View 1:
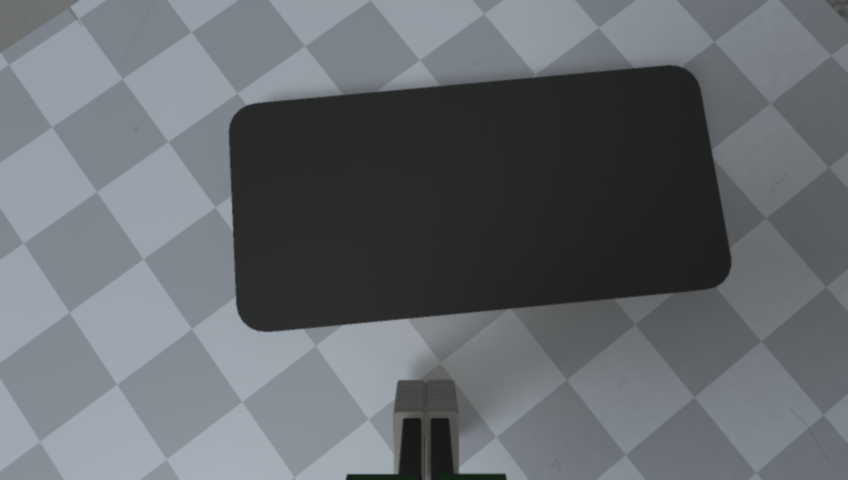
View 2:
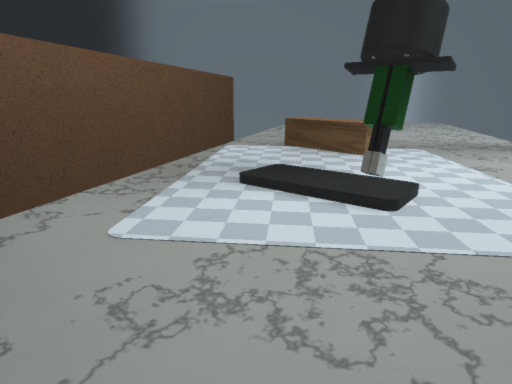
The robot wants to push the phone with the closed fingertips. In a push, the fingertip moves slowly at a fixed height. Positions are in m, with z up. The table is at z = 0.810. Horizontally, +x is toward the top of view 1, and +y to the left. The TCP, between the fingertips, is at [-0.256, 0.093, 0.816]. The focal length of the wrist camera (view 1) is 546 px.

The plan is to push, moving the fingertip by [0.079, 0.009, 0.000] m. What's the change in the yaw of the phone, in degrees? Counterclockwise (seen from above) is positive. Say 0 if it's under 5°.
-31
